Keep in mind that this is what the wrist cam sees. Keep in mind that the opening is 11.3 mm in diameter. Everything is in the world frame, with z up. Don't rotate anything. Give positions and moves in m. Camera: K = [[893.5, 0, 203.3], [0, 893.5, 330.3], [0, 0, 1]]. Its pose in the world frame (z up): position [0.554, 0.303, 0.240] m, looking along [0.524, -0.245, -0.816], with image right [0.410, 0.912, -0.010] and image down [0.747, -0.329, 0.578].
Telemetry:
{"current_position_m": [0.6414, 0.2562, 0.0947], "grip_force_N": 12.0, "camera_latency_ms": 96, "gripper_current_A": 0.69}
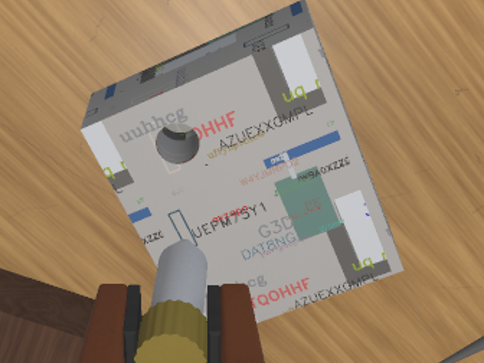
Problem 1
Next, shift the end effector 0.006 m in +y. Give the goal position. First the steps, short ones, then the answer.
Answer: Now at [0.6414, 0.2562, 0.0947]
Move by [0.0000, 0.0060, 0.0000]
x: 0.6414 + 0.0000 = 0.6414
y: 0.2562 + 0.0060 = 0.2622
z: 0.0947 + 0.0000 = 0.0947
So: [0.6414, 0.2622, 0.0947]
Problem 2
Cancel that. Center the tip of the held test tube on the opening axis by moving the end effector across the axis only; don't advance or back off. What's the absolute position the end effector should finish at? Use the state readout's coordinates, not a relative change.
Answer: [0.6344, 0.2560, 0.0947]
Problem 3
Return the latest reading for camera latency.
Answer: 96 ms
